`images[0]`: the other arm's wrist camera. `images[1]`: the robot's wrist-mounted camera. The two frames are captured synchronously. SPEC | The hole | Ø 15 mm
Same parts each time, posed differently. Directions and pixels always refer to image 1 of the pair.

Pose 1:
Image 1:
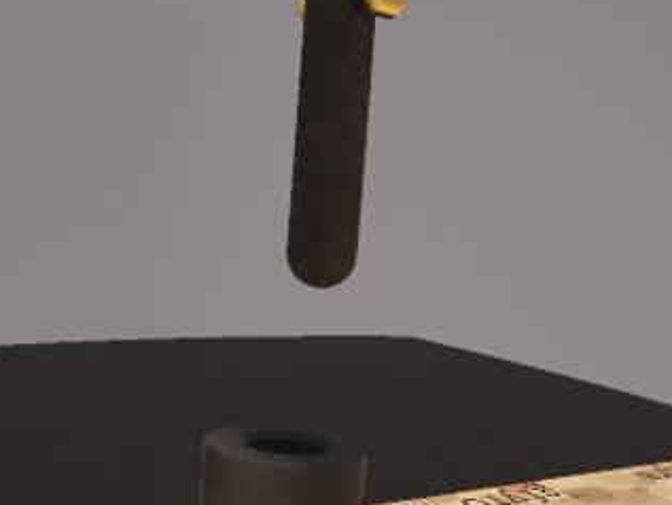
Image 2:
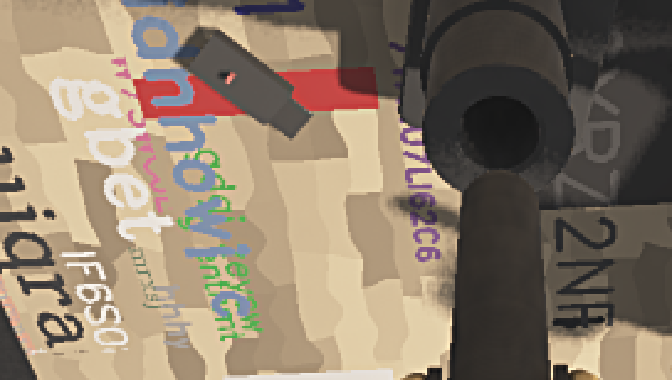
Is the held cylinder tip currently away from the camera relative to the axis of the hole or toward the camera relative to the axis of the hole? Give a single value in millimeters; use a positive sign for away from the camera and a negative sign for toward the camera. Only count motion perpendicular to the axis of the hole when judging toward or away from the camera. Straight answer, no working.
+2.6

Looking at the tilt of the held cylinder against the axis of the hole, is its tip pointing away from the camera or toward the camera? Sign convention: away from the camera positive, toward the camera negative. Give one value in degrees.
-1

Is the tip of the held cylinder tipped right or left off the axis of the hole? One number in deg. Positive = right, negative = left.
0

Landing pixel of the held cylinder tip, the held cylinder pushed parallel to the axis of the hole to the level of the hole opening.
(305, 440)

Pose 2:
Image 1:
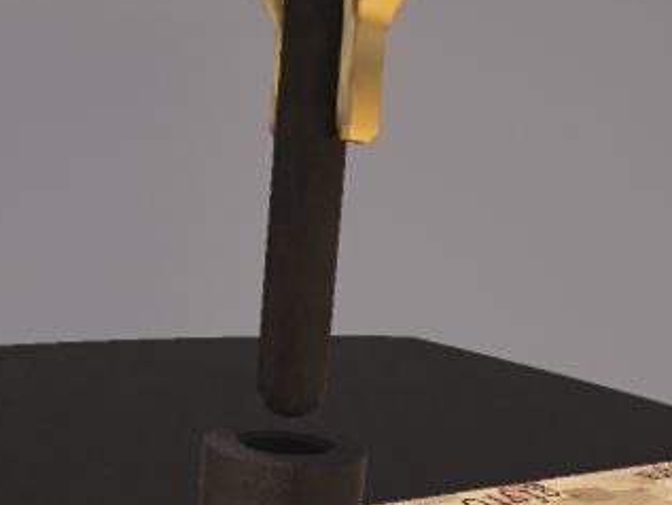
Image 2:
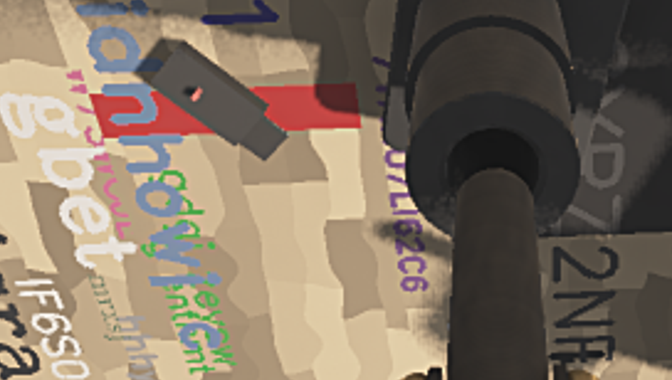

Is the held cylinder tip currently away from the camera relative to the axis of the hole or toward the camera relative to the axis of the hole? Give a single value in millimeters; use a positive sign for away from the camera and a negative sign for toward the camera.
-0.2

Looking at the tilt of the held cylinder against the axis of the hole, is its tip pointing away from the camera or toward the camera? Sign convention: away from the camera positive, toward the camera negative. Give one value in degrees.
0

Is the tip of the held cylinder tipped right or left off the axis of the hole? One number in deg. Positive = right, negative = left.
0

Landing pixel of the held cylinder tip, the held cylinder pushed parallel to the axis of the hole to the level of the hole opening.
(286, 442)

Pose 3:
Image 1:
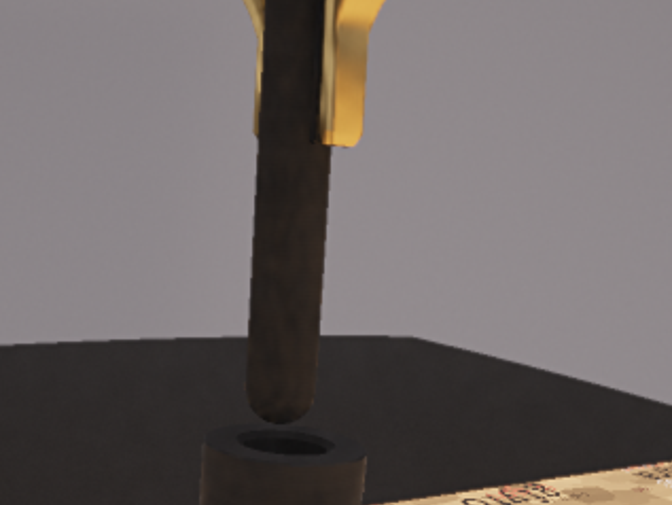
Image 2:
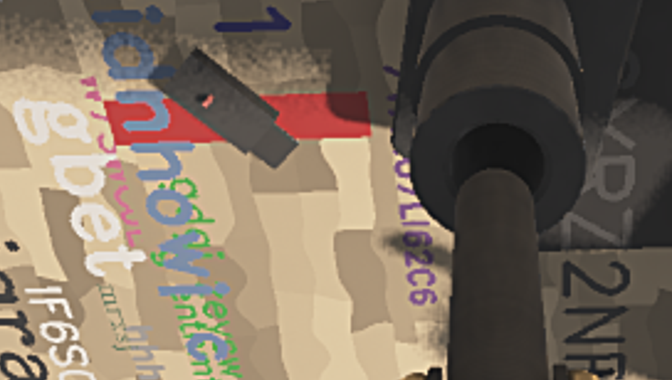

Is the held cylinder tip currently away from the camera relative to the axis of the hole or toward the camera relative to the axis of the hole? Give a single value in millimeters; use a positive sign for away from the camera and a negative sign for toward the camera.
-0.5

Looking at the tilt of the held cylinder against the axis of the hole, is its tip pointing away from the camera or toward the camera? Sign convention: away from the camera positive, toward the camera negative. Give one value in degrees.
+2

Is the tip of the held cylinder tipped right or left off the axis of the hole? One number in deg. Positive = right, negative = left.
+1

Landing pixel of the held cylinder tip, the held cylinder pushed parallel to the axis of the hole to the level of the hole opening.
(276, 442)

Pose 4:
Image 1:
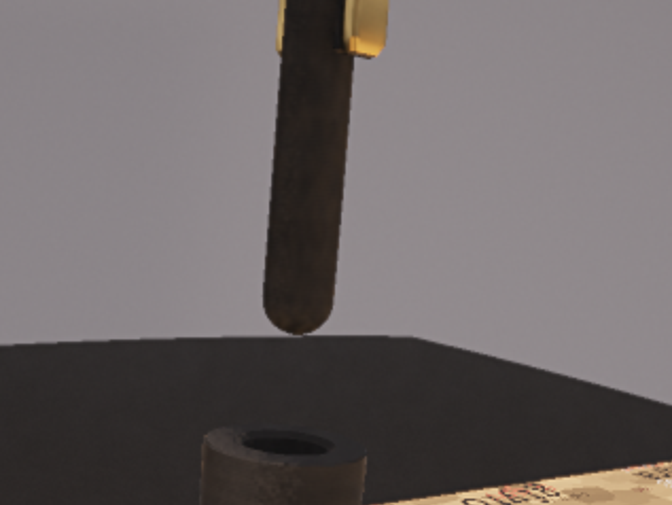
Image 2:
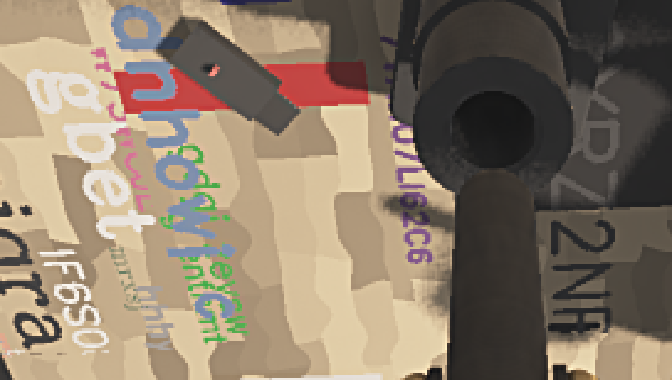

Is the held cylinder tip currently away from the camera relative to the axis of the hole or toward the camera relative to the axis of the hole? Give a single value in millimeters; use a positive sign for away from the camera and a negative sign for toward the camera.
0.0

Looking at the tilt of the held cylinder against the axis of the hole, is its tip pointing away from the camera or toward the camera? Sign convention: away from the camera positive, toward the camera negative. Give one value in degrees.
0

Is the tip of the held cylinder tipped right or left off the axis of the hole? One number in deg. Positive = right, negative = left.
0

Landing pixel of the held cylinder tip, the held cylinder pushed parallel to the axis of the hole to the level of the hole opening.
(285, 442)

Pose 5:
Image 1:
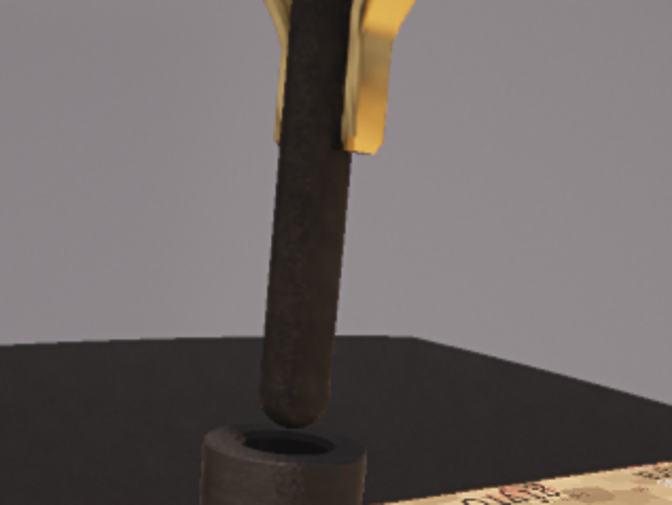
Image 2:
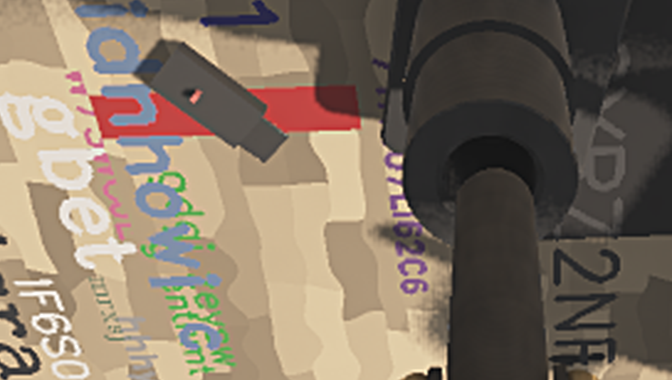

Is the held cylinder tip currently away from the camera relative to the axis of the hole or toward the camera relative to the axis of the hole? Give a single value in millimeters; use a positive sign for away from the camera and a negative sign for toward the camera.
-0.3

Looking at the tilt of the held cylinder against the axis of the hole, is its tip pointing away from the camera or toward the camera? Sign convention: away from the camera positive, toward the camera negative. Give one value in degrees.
0

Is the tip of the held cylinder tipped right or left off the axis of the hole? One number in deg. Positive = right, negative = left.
0

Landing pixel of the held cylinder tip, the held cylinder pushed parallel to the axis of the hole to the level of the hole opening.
(289, 442)
